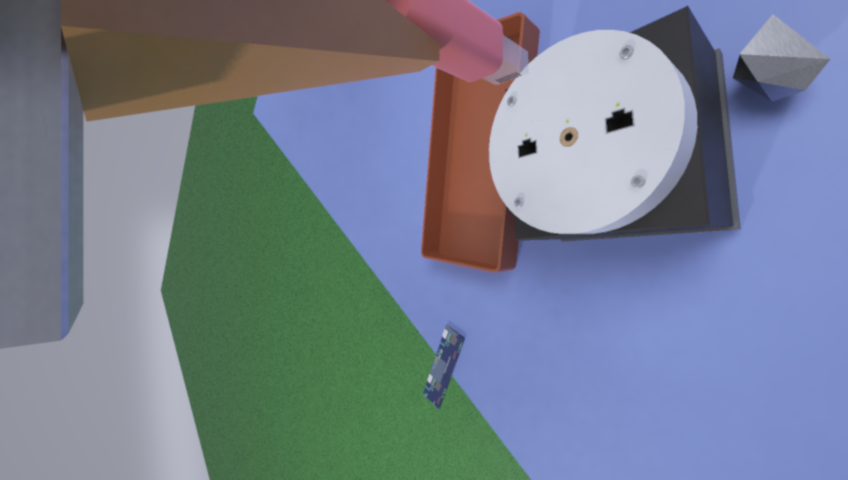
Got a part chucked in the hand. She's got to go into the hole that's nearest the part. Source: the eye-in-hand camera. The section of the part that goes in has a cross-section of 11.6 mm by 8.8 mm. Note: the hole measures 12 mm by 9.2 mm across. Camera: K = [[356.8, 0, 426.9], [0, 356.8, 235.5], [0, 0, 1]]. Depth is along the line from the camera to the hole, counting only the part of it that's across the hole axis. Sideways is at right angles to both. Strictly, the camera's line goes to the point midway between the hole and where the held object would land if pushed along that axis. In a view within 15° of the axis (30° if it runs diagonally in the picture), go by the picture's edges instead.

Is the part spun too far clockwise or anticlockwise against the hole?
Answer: clockwise
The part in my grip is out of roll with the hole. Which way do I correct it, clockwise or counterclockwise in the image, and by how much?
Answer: Counterclockwise, by 4°.
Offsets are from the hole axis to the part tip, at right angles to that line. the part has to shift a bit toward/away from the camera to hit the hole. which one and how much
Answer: away, 1.3 mm
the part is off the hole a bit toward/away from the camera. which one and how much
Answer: toward, 1.3 mm
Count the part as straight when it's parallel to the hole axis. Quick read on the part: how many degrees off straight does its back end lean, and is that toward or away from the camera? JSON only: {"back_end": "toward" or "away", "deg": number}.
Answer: {"back_end": "toward", "deg": 3}
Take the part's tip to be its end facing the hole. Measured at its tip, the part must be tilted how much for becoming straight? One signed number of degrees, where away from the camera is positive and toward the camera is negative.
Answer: -3°
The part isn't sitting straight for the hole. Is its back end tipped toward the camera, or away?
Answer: Toward
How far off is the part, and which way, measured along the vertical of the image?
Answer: 1.3 mm toward the bottom
